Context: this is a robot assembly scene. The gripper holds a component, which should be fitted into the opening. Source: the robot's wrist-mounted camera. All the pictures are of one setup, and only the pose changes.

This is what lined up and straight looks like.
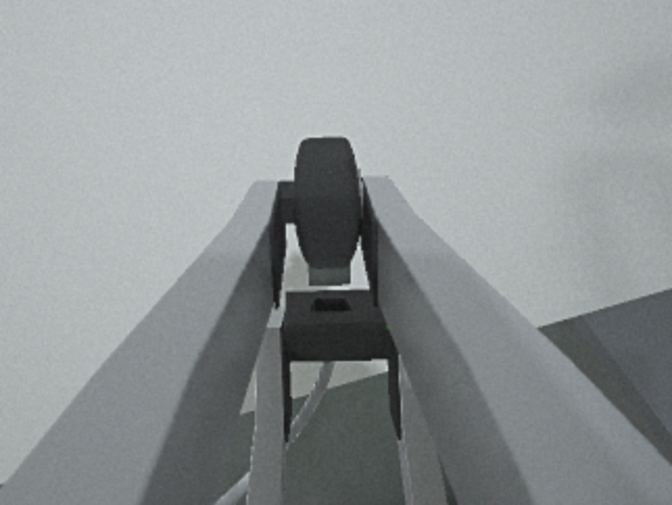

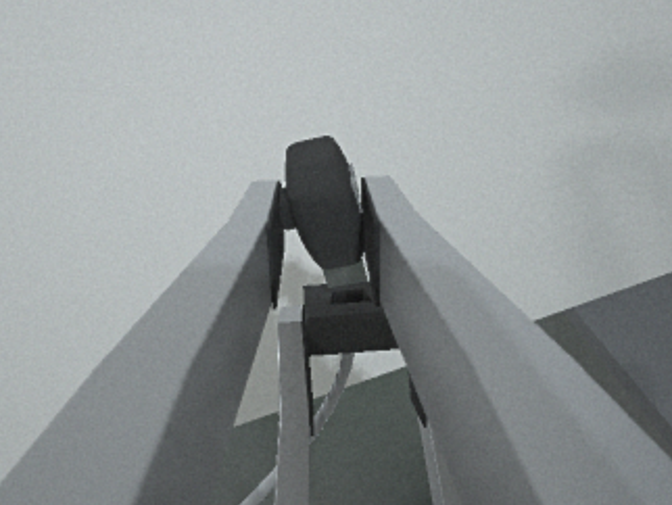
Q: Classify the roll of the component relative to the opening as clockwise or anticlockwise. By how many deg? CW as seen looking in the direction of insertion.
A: clockwise, 3°
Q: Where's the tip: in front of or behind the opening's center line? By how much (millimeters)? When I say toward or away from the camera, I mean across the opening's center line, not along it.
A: in front, 2.3 mm

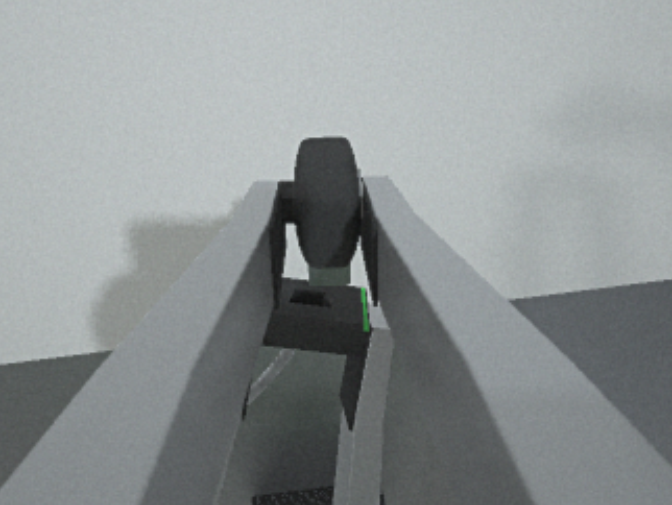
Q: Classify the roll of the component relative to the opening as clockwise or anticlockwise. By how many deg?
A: 0°
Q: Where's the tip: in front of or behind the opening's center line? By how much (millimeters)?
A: behind, 1.4 mm

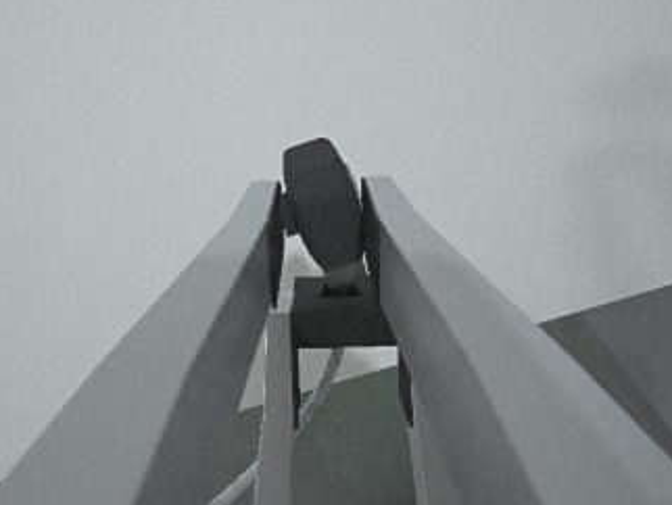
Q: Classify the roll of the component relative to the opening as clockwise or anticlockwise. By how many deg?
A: anticlockwise, 11°
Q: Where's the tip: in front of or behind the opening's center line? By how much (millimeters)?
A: behind, 0.3 mm

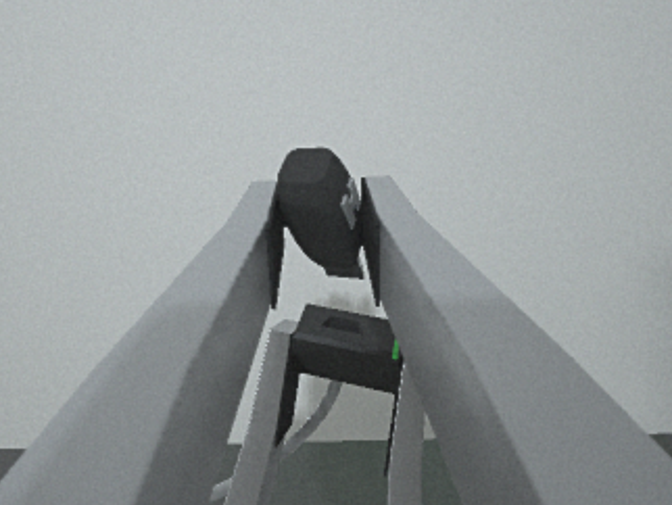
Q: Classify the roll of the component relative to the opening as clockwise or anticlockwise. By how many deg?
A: clockwise, 5°
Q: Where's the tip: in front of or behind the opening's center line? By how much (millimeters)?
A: behind, 2.3 mm

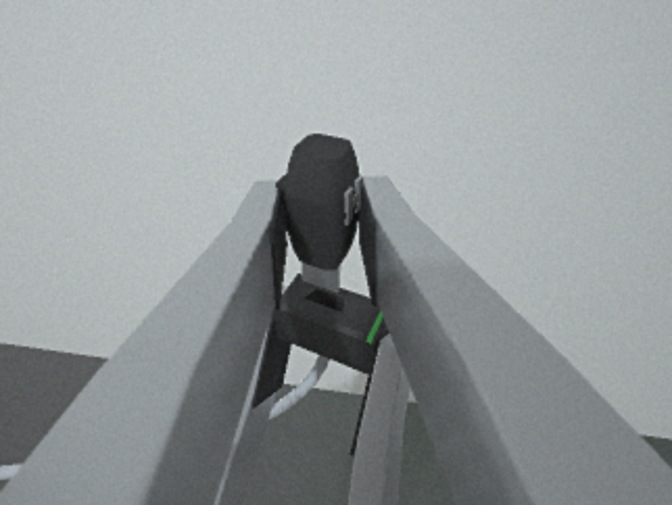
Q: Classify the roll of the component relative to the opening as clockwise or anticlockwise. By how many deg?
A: 0°
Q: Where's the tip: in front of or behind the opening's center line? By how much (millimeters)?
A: in front, 1.5 mm

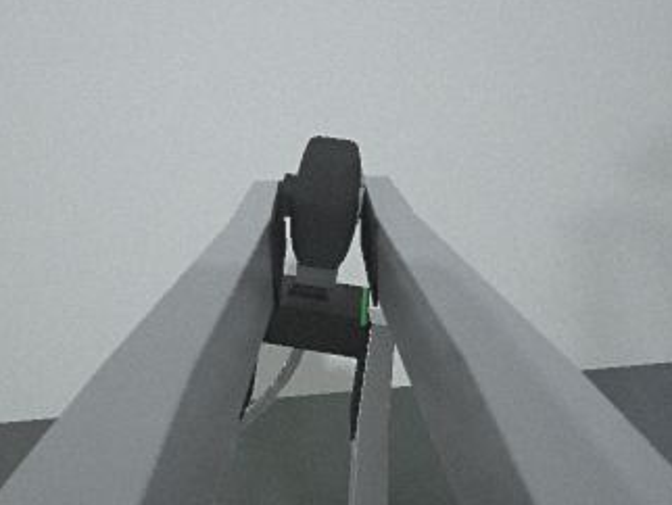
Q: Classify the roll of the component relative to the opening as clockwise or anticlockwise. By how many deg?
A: 0°
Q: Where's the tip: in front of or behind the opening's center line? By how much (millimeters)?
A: in front, 1.5 mm
